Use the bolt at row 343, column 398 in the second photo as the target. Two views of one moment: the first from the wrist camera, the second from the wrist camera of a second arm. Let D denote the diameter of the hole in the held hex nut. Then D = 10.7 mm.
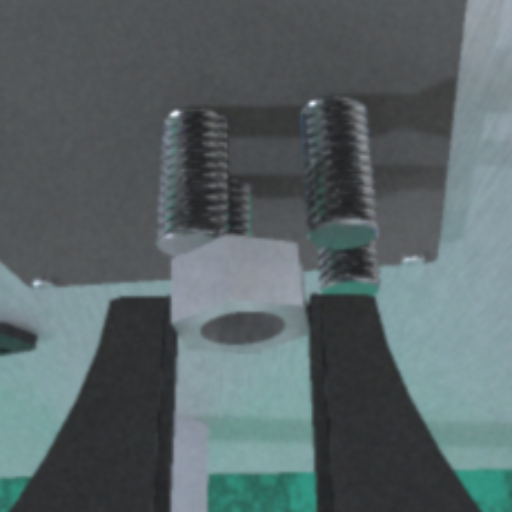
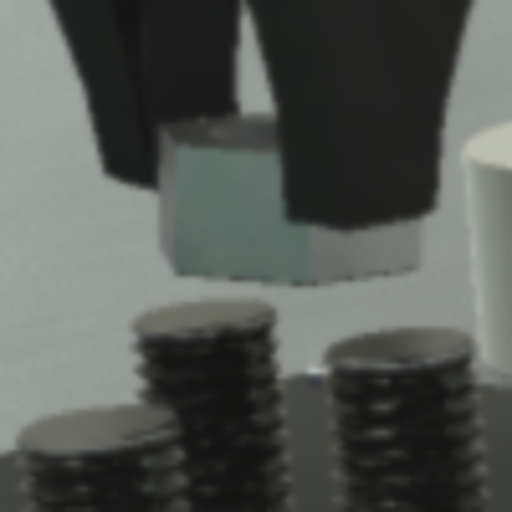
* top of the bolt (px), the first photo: (343, 236)
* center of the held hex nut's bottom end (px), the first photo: (239, 264)
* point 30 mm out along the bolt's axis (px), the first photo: (362, 491)
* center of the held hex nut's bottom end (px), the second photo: (288, 260)
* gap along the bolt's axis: 3.7 mm
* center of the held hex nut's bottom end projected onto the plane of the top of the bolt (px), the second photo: (293, 315)
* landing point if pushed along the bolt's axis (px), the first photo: (239, 237)
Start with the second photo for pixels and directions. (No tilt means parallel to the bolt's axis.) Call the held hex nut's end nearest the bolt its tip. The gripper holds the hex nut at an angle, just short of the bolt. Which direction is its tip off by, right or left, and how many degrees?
Left, 6 degrees
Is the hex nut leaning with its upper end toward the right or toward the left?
Its upper end is leaning toward the right.
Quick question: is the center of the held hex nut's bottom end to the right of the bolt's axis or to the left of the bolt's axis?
left
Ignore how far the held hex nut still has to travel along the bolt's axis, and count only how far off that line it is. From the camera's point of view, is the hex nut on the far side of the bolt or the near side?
The far side
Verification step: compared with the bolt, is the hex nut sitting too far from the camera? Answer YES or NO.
YES
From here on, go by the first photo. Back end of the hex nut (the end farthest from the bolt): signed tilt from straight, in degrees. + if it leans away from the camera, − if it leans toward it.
-5°
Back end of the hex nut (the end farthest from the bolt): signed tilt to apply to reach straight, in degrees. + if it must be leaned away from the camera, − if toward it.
5°
